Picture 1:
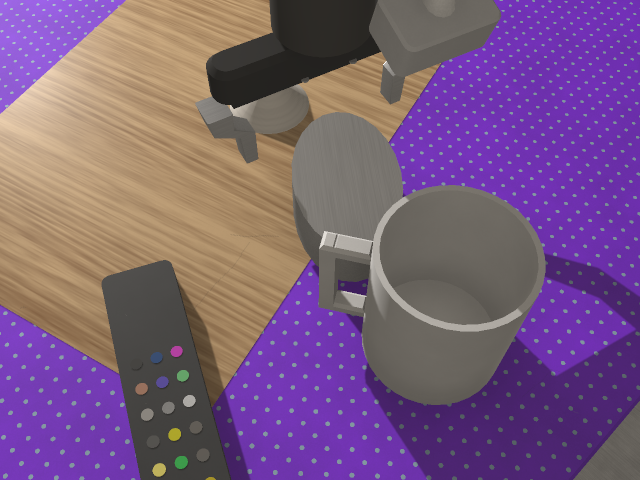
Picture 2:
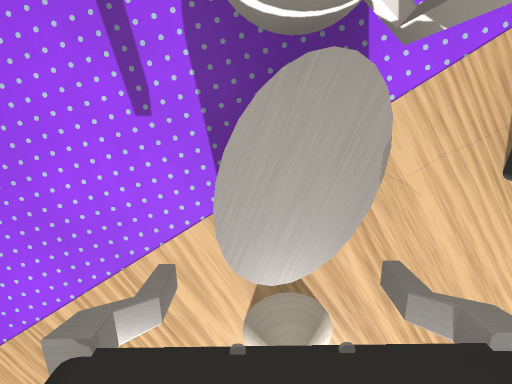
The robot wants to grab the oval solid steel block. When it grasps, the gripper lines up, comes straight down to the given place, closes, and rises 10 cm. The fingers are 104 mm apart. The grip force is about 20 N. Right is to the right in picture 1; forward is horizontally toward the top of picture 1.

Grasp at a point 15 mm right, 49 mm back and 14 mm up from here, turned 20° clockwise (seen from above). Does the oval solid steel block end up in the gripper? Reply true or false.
false
